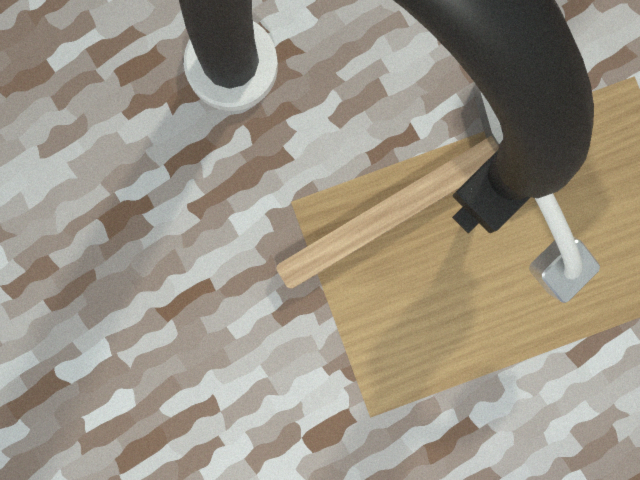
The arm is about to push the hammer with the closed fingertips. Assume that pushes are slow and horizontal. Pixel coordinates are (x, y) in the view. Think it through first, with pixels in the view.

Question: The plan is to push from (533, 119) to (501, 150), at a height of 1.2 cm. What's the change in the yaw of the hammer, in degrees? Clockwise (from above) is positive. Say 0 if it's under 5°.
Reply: Center of mass: (497, 152)
Looking along the push, its line passes 0.1 cm left of the center of mass.
That leaves almost no lever to turn it.
Answer: 0
